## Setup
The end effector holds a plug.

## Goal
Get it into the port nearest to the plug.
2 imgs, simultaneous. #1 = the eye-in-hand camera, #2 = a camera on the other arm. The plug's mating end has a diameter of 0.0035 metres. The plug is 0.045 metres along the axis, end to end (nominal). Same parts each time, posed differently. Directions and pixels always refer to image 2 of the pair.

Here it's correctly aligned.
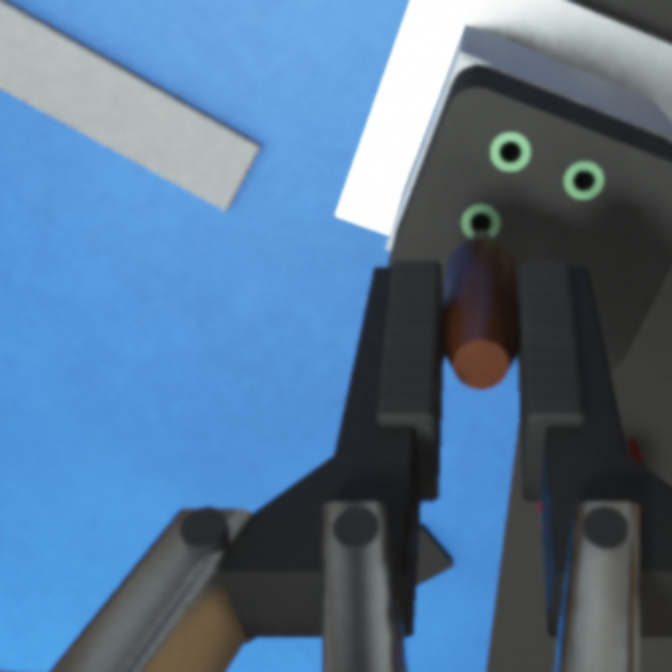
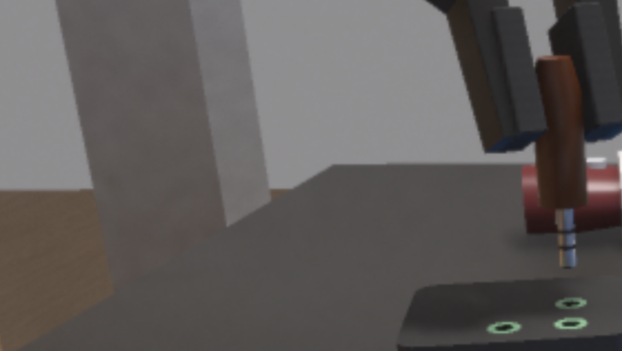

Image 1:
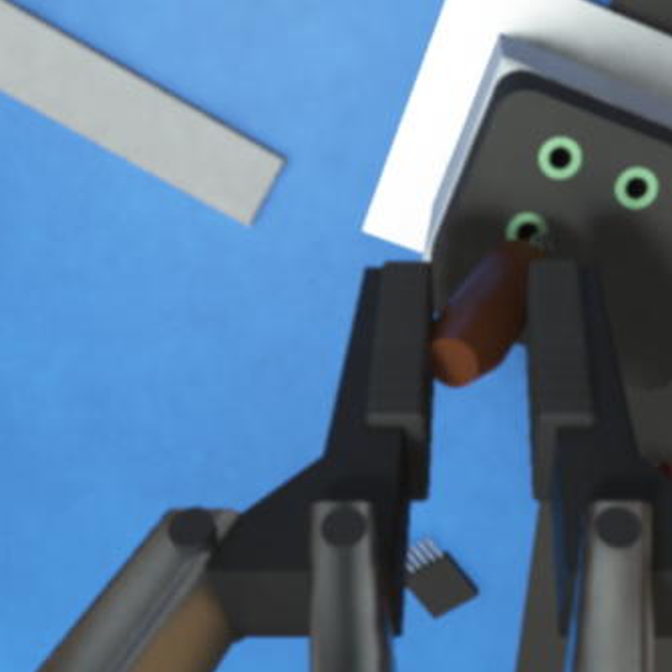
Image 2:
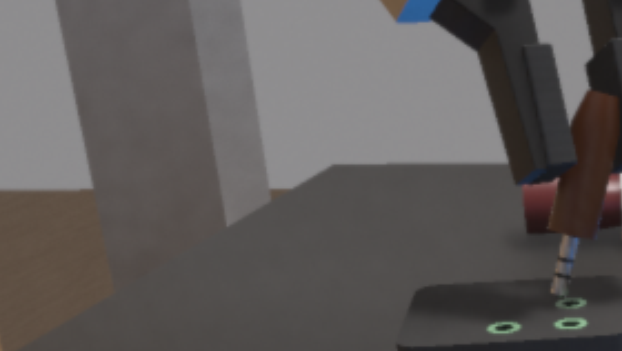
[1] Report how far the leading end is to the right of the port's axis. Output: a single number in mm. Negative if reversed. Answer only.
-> -2.6

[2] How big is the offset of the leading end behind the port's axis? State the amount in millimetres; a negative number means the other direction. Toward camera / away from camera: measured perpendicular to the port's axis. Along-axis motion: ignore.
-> -0.3

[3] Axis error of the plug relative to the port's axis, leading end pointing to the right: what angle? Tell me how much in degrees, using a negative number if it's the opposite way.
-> -16
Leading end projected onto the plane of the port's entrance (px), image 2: (558, 304)

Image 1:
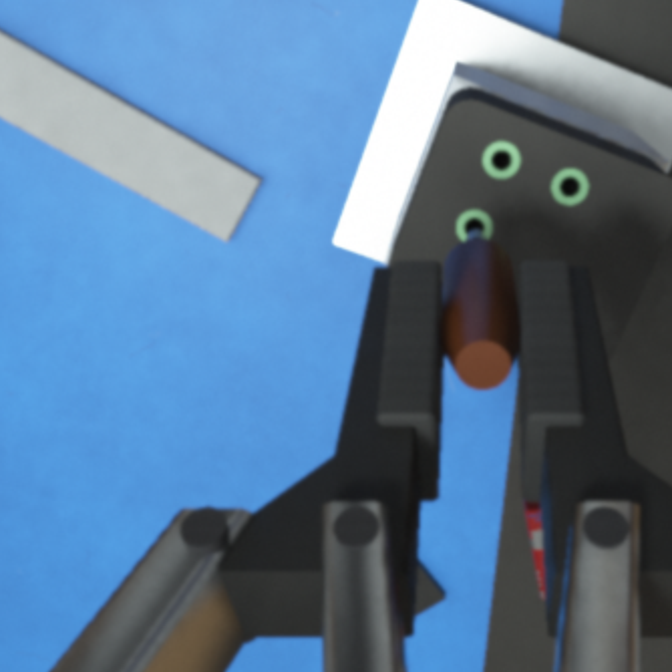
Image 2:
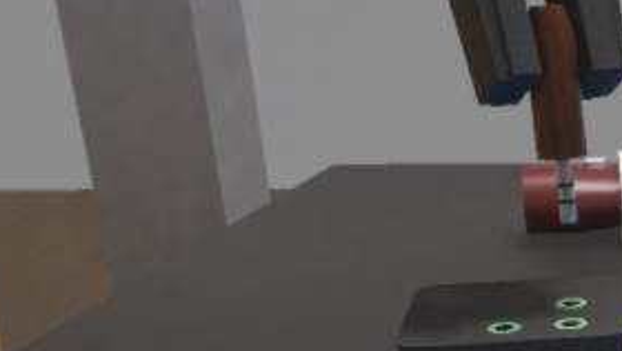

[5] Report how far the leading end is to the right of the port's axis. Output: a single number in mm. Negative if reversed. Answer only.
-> 0.9

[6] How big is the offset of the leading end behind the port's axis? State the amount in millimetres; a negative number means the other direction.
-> -2.8

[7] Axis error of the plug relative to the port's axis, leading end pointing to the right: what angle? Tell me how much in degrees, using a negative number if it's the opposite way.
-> 2
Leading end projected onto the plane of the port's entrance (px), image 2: (575, 307)

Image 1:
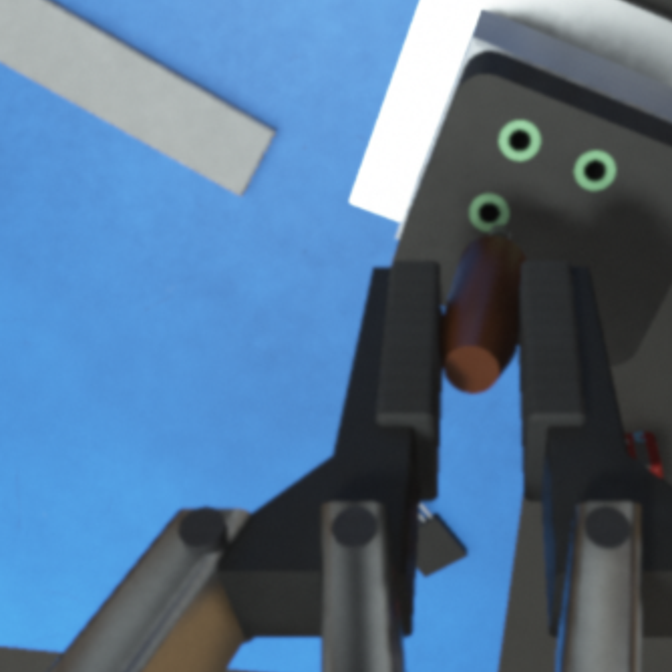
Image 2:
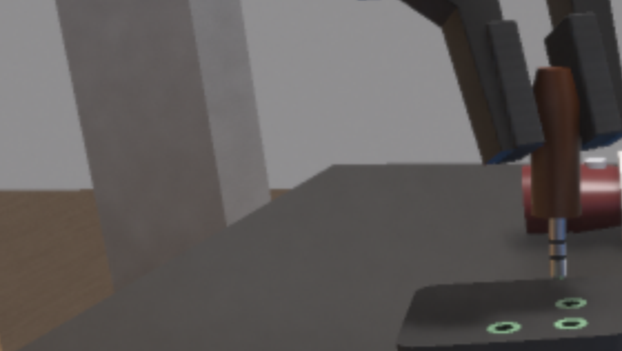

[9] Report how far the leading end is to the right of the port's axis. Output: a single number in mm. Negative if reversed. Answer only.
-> -2.3

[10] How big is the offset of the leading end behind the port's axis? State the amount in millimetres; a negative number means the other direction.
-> 0.6

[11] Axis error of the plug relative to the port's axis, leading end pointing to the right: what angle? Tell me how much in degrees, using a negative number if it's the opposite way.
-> -3
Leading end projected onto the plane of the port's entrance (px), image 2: (560, 303)
